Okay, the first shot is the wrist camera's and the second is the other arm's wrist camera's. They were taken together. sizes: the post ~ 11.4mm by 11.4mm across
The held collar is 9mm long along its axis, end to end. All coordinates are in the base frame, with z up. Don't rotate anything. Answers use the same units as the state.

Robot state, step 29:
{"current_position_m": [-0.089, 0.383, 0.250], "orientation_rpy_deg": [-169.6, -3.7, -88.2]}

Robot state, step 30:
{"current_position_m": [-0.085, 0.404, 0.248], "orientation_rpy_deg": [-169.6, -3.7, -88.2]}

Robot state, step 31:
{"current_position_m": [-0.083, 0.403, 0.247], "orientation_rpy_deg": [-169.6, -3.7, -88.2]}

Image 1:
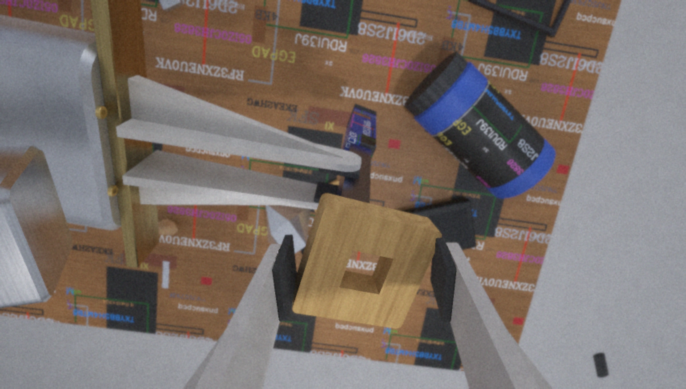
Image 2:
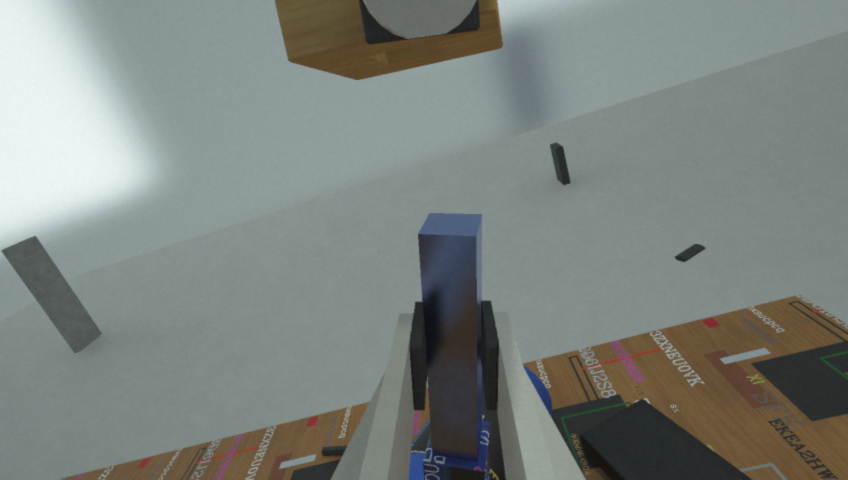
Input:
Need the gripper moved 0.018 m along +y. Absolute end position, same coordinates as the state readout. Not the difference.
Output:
[-0.083, 0.421, 0.247]
